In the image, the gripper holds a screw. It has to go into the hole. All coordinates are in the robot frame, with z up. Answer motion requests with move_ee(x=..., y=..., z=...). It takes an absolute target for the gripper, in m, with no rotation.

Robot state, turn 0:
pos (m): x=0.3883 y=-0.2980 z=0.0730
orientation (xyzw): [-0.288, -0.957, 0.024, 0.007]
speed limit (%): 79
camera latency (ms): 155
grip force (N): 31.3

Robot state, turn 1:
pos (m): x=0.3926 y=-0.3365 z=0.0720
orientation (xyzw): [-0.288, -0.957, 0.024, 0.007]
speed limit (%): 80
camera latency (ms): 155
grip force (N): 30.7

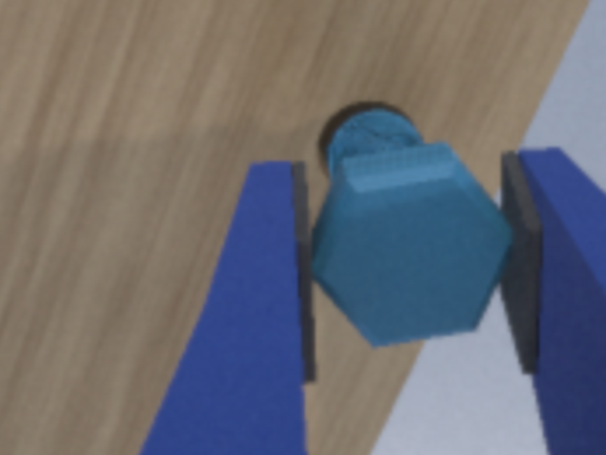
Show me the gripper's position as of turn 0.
x=0.3883 y=-0.2980 z=0.0730

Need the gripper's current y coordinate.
-0.3365 m
